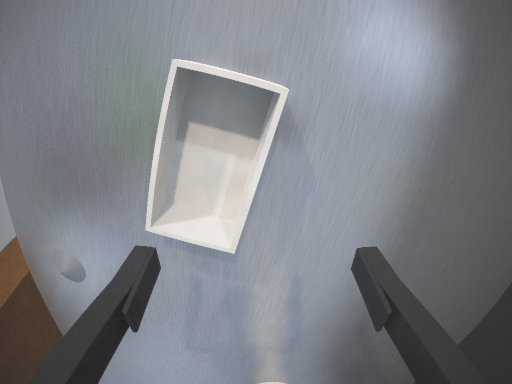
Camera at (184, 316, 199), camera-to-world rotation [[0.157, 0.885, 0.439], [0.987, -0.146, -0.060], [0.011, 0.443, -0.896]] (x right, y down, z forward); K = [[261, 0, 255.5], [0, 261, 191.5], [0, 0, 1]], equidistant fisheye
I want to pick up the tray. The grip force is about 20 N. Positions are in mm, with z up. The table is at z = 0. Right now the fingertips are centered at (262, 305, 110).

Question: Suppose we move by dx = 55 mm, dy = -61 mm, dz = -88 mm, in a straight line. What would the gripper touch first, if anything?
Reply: Nothing
